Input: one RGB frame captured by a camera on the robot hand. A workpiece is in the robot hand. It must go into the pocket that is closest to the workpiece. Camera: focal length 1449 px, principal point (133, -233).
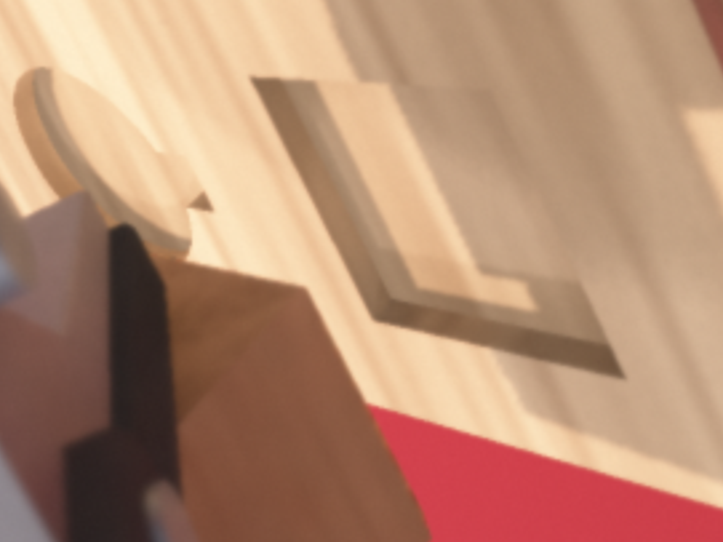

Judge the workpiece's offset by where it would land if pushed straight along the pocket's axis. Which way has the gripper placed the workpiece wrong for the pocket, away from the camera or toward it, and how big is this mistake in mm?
Away from the camera, 1.0 mm.
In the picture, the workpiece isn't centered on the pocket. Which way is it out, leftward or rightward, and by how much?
Leftward, 1.0 mm
